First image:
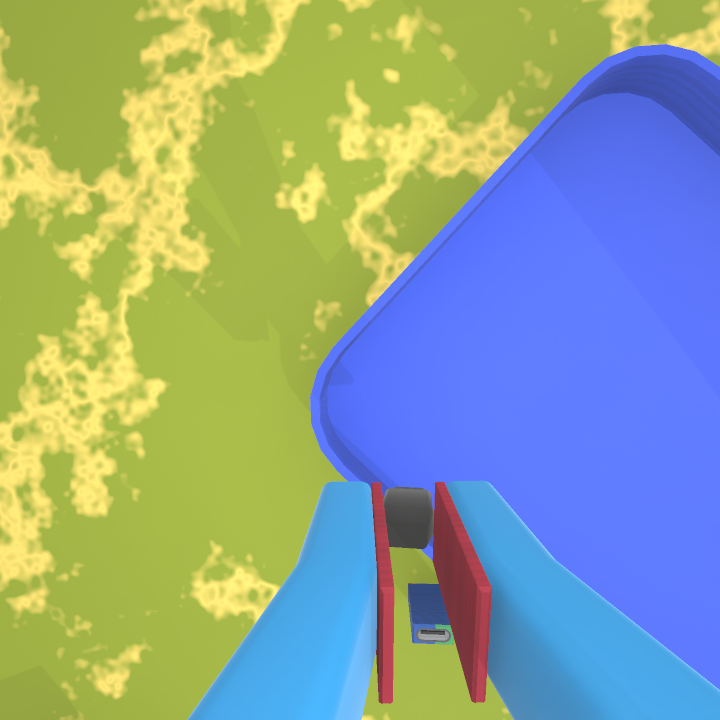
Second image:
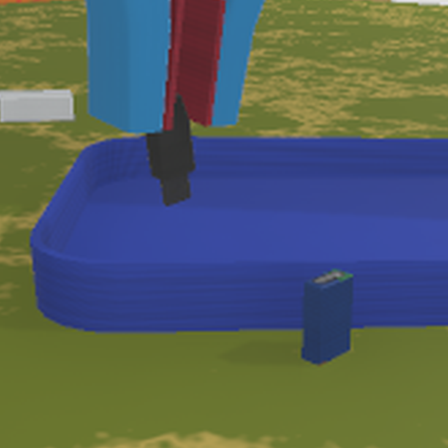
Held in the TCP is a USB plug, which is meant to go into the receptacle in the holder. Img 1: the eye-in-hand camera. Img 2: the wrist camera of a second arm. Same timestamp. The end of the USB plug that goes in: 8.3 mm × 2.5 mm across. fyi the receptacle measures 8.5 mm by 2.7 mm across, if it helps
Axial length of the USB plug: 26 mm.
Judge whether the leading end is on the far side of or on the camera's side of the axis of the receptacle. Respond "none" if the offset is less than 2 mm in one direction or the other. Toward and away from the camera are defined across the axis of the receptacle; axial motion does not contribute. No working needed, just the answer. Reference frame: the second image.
Far side
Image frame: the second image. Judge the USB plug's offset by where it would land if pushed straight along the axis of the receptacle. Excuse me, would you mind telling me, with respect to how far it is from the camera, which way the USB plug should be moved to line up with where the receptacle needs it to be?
Nearer the camera
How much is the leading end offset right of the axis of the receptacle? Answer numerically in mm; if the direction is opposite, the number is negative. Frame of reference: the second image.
-35.9
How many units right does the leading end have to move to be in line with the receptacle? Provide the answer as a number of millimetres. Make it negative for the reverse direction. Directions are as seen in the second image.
35.9
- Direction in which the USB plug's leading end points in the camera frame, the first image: [0.14, 0.00, 0.99]
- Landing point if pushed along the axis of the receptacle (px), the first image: [406, 478]
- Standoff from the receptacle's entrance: 10.4 mm
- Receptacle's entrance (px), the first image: [433, 635]
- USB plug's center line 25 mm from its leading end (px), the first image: [405, 533]
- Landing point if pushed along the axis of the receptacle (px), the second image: [179, 240]
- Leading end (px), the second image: [177, 201]
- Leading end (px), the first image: [409, 492]
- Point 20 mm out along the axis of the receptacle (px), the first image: [444, 697]
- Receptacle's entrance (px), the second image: [329, 277]
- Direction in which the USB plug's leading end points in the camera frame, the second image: [0.06, 0.90, 0.43]
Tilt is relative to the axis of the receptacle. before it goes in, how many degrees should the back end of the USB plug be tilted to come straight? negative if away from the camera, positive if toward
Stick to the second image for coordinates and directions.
-2°
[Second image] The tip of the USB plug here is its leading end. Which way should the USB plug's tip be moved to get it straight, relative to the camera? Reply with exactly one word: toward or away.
toward
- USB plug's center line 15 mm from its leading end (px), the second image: [169, 141]
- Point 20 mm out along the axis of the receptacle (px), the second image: [332, 192]
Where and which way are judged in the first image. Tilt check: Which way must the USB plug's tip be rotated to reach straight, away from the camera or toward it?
The tip must be rotated 3° toward the camera.
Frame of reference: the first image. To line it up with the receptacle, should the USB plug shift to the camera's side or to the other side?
the other side
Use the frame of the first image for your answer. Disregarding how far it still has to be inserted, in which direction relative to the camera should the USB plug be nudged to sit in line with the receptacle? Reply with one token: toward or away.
away
